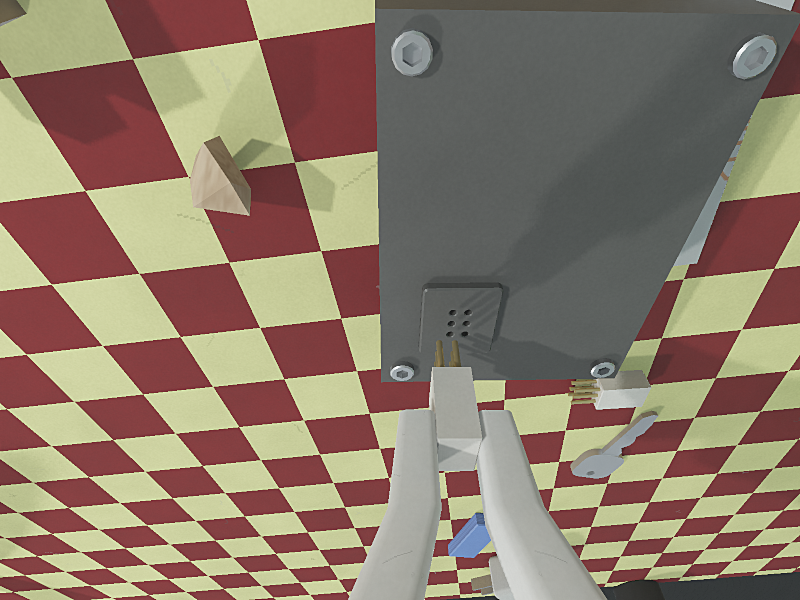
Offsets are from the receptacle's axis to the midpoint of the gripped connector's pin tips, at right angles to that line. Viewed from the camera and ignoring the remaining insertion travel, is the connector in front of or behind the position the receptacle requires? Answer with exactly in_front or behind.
behind

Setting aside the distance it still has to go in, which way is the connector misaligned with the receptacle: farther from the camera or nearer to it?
Farther

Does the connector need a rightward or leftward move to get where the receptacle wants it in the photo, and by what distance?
Rightward, 4 mm

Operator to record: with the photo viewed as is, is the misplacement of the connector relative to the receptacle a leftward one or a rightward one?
Leftward

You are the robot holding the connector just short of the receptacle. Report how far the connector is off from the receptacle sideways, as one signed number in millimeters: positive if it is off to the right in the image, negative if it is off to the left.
-4 mm
